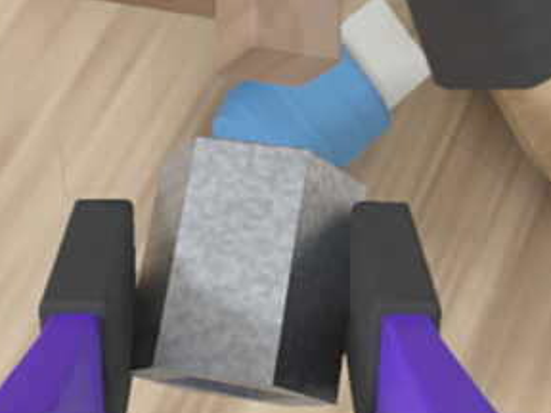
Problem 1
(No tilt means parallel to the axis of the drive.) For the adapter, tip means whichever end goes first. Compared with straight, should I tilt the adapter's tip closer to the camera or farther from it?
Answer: Closer to the camera.

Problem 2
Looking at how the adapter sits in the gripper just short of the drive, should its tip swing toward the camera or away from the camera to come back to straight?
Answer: Its tip should swing 5.2° toward the camera.

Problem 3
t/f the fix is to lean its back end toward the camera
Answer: false

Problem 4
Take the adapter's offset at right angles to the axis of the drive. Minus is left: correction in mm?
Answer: 1.7 mm

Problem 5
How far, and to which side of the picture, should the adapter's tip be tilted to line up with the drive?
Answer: 8.8° to the left

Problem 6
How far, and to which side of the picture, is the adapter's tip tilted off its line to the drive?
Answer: 8.8° to the right

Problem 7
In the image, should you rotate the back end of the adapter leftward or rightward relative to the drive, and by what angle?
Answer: Rightward, 8.8°

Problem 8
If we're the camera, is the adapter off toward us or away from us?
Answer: toward us

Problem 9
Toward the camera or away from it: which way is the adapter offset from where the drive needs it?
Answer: Toward
